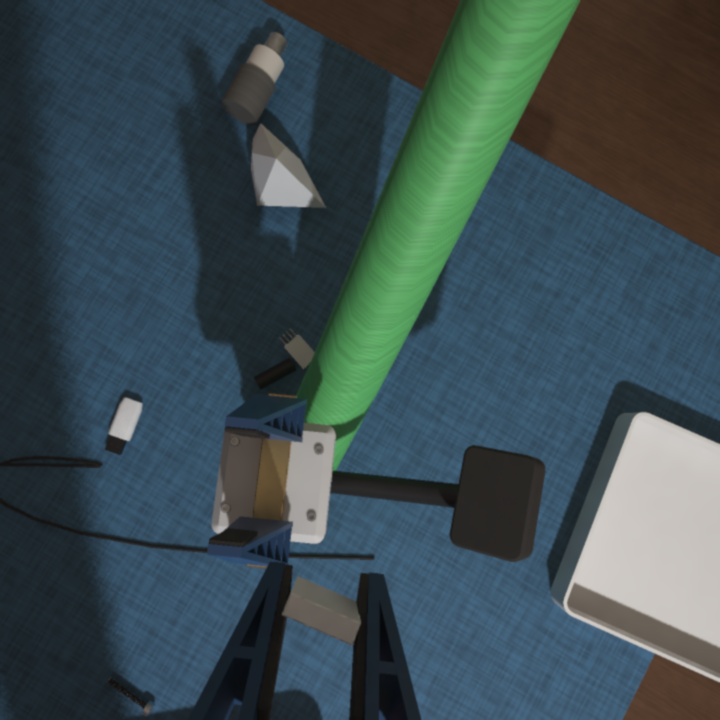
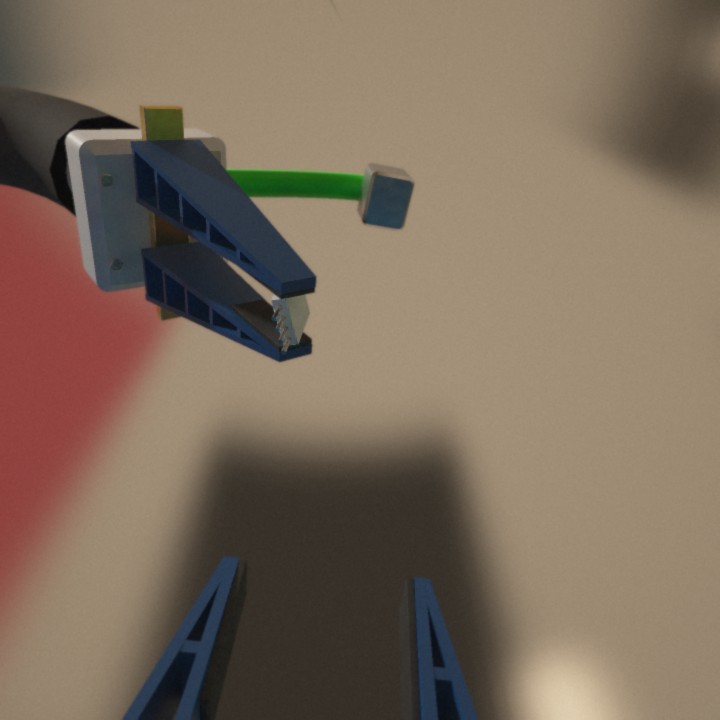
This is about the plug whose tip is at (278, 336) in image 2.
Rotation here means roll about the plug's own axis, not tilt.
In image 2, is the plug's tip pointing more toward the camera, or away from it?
toward

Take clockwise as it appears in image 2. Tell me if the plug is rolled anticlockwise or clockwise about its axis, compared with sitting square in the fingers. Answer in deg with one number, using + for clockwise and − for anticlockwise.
-16

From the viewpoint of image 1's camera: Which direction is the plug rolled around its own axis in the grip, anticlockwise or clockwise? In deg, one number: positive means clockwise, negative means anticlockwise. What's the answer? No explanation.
16

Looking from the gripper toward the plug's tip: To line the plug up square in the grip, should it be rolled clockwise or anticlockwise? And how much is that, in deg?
16° anticlockwise

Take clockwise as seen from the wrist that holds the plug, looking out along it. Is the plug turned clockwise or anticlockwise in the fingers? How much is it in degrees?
16° clockwise
